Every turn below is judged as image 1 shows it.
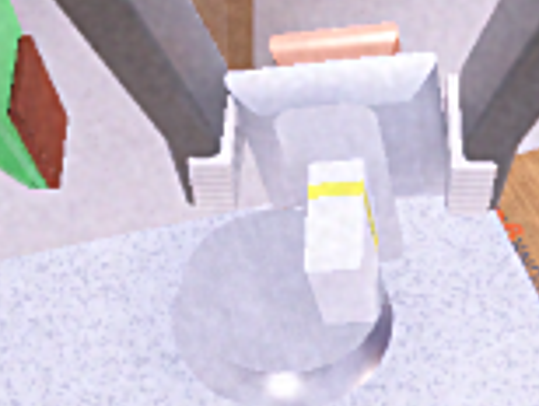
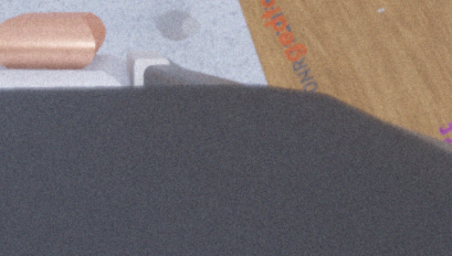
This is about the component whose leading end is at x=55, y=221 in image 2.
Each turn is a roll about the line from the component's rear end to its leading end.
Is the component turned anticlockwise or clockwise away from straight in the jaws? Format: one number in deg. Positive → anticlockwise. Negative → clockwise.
10
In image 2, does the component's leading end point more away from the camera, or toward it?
away
